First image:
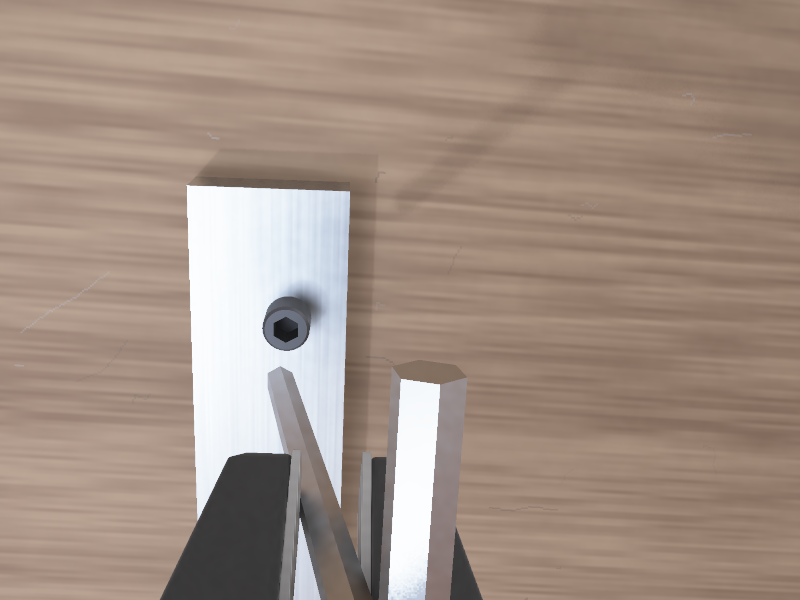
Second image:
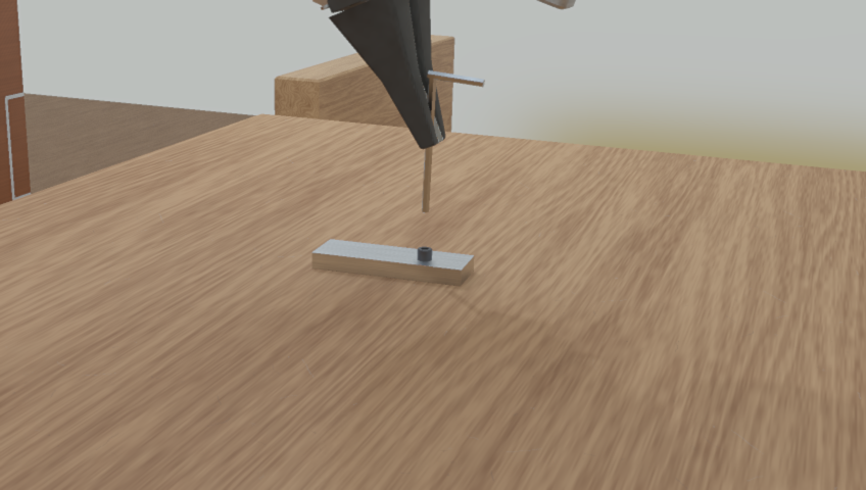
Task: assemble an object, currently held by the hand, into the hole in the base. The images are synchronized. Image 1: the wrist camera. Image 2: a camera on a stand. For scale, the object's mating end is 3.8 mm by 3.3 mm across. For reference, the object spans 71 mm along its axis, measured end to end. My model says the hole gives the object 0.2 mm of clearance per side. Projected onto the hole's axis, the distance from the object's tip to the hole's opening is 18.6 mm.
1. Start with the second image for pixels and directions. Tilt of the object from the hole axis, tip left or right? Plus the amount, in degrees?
Left, 1°
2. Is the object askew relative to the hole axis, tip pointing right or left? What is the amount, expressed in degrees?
Left, 1°
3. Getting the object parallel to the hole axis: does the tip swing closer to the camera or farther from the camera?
Closer
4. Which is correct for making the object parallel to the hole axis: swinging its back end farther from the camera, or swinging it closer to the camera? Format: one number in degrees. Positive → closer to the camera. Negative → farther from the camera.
-11
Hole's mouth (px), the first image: [285, 329]
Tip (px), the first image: [279, 379]
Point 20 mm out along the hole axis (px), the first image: [274, 381]
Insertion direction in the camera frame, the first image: [-0.05, -0.31, 0.95]
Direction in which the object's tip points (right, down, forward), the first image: [-0.23, -0.24, 0.94]
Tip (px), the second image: [425, 211]
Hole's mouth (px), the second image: [424, 248]
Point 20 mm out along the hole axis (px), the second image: [426, 208]
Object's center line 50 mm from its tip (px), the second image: [430, 113]
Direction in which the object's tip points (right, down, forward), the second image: [-0.05, 0.88, 0.47]
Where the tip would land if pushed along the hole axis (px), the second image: [424, 248]
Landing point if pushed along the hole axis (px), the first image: [289, 331]
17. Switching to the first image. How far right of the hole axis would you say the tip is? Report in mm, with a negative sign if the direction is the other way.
0.6
